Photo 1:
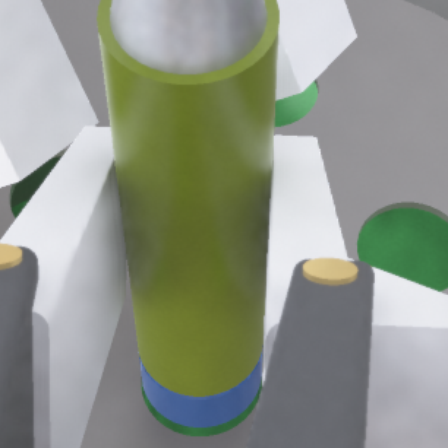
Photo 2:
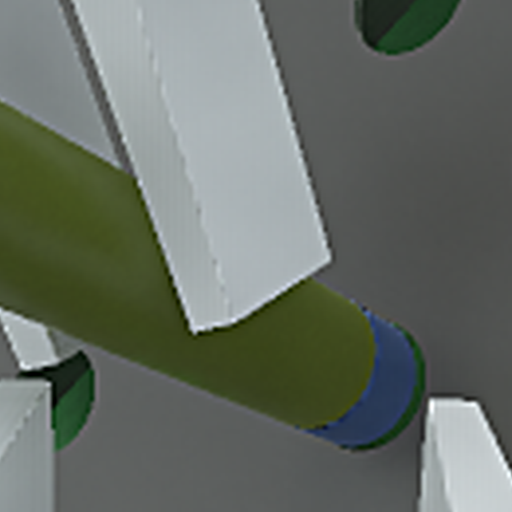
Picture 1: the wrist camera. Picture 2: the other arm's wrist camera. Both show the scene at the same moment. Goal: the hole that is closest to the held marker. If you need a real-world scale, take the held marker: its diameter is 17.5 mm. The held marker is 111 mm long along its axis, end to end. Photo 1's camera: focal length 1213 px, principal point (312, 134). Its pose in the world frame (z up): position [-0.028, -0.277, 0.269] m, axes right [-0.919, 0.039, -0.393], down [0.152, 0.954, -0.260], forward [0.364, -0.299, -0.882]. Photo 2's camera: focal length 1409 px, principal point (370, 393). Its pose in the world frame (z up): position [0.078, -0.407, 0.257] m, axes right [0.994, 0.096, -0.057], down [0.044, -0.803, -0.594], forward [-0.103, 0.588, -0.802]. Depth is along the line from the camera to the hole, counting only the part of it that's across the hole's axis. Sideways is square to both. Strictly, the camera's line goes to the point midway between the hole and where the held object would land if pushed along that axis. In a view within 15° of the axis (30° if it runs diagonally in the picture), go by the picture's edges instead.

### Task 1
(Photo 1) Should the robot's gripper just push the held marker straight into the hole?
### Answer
Yes. It's lined up and straight, so slide it straight in.
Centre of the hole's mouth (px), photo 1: (202, 379)
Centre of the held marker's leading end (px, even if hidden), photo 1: (202, 374)
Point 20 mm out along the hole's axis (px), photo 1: (199, 313)
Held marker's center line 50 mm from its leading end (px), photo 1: (194, 178)
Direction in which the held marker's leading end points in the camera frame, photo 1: [-0.06, 0.61, 0.79]
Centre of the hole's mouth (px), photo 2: (366, 384)
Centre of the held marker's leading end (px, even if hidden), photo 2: (361, 383)
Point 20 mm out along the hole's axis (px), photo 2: (282, 343)
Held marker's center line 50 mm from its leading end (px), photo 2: (110, 261)
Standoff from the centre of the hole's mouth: 1.4 mm
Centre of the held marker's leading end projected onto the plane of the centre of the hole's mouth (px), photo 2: (366, 385)
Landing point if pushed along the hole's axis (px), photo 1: (202, 378)
